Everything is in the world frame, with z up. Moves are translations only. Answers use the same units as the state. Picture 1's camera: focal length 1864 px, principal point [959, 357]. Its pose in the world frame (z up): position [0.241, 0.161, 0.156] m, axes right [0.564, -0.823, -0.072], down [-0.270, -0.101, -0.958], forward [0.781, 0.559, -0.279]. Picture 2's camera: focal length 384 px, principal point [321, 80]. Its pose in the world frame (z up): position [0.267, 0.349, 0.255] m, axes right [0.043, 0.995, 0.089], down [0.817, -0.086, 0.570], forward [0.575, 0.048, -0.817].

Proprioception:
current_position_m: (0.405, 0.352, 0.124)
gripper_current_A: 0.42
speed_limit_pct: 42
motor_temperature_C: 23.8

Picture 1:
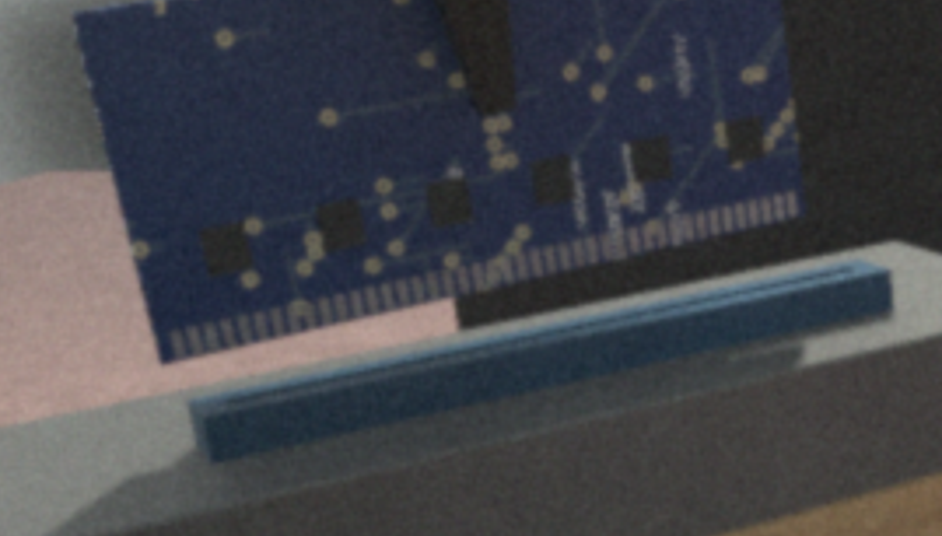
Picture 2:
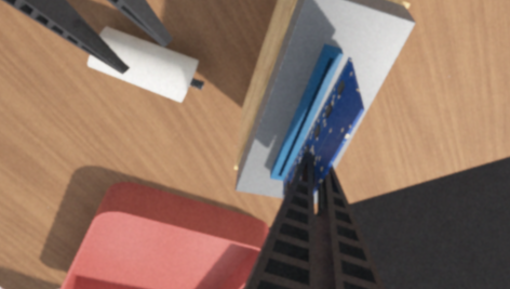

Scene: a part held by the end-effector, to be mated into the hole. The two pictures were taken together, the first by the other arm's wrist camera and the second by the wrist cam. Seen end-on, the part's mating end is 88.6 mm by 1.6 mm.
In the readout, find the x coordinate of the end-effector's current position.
0.405
